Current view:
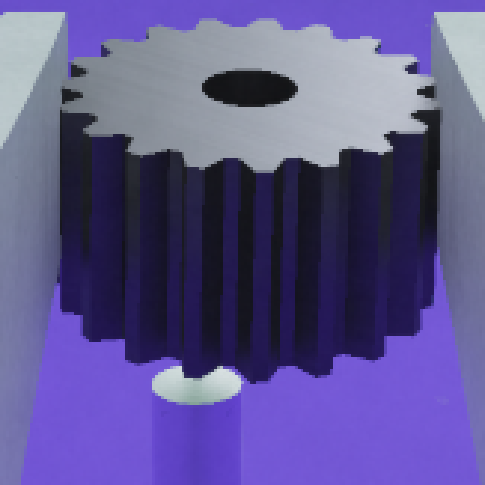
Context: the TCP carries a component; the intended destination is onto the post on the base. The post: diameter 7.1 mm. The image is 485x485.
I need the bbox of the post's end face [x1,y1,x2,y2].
[151, 364, 241, 404]
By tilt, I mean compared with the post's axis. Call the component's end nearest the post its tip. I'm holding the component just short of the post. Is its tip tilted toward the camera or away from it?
Away from the camera.
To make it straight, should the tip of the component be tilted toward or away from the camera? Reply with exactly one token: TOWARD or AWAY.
TOWARD
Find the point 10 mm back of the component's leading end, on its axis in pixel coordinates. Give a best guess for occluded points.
(247, 166)
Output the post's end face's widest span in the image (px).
90
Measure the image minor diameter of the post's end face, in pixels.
39
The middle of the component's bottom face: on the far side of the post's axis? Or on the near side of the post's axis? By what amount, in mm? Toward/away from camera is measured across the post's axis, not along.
2.2 mm to the far side
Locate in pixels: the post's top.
(196, 383)
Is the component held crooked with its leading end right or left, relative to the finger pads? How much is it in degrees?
1° left
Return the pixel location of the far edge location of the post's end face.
(197, 364)
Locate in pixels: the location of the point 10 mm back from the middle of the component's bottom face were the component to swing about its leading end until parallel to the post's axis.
(245, 162)
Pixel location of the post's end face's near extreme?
(196, 404)
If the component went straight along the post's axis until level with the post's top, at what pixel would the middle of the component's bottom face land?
(245, 371)
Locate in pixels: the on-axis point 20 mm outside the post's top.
(195, 137)
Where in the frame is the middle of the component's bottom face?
(245, 284)
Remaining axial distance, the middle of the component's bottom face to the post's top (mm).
7.2 mm
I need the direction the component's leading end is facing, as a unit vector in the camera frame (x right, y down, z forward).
[-0.02, 0.97, 0.24]
